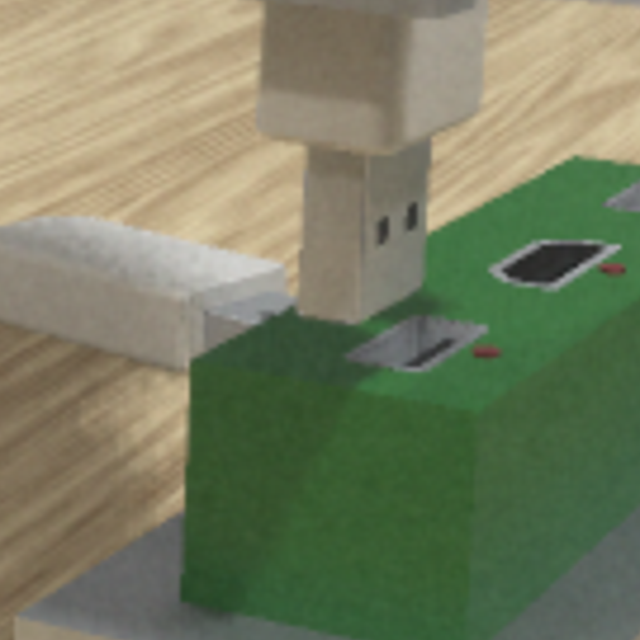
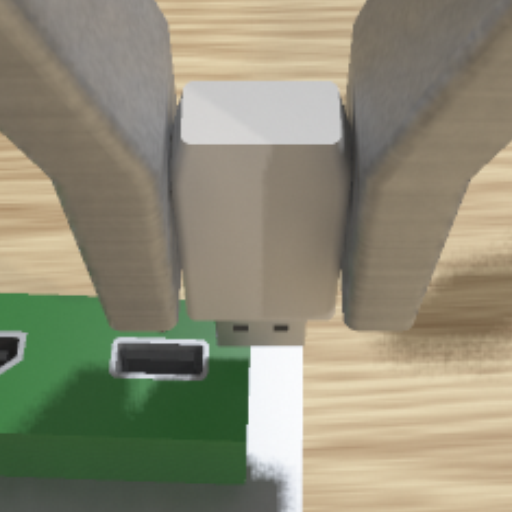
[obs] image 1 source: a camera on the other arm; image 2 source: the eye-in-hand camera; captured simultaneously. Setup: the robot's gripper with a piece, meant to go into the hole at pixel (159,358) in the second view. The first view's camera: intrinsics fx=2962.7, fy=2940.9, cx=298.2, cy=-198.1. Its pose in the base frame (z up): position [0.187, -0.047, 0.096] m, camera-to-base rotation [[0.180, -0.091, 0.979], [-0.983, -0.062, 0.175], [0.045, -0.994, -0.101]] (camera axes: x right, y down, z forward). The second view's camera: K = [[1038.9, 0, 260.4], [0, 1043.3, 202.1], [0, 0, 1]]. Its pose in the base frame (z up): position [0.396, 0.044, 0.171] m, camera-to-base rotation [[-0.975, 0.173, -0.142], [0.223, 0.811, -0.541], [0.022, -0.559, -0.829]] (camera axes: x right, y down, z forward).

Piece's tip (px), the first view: (360, 302)
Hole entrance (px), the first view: (418, 343)
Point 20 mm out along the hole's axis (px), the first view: (432, 69)
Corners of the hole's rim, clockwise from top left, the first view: (353, 358), (420, 318), (480, 328), (416, 369)
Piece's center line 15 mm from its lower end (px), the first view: (374, 82)
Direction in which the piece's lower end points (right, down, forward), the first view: [-0.06, 0.99, 0.08]
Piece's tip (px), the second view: (260, 332)
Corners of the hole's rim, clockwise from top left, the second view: (118, 341), (203, 345), (201, 375), (114, 372)
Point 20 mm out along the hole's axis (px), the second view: (150, 289)
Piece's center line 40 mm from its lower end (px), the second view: (260, 157)
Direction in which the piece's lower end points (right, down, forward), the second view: [0.00, 0.56, 0.83]
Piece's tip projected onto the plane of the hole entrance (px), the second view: (259, 353)
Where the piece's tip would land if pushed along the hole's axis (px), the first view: (356, 396)

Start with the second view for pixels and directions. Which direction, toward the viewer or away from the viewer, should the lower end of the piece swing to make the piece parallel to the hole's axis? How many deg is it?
0°

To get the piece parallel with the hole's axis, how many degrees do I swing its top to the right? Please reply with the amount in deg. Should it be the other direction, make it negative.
1

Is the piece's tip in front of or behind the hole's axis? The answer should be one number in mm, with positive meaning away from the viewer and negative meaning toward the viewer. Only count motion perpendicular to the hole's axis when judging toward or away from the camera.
0

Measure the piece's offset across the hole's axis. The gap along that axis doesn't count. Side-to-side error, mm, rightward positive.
14 mm

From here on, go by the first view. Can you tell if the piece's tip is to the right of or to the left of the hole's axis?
Left
